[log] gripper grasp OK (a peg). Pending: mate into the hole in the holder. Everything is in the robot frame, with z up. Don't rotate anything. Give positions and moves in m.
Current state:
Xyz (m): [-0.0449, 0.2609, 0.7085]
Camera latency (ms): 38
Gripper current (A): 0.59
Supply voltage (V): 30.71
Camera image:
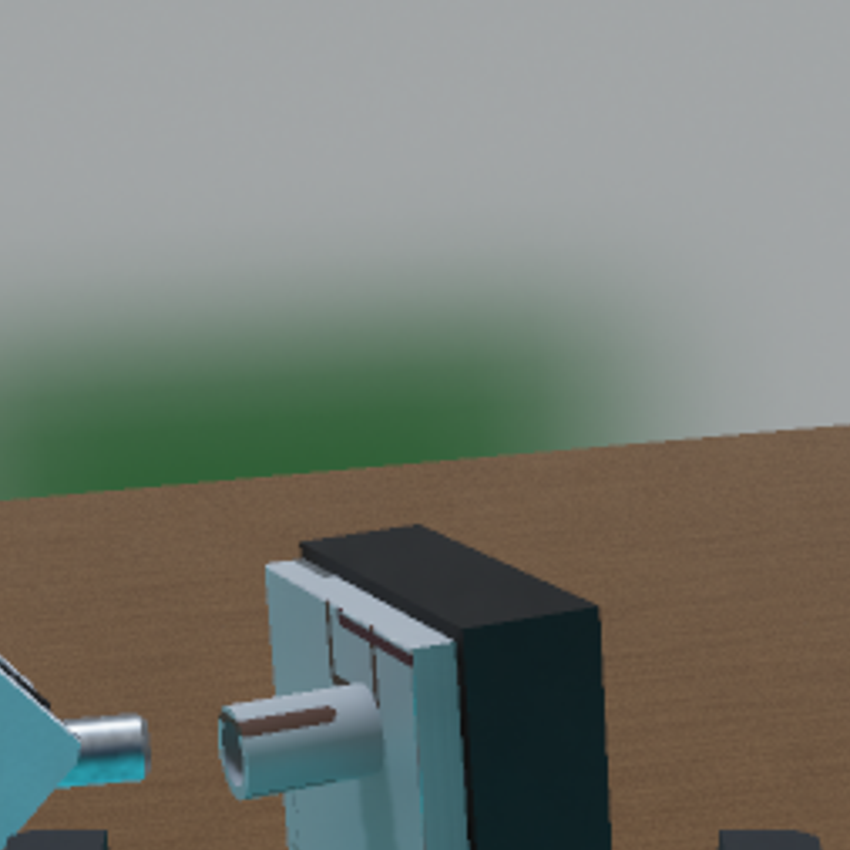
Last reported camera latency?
38 ms
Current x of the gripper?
-0.0449
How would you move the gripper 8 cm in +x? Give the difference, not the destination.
[0.0800, 0.0000, 0.0000]
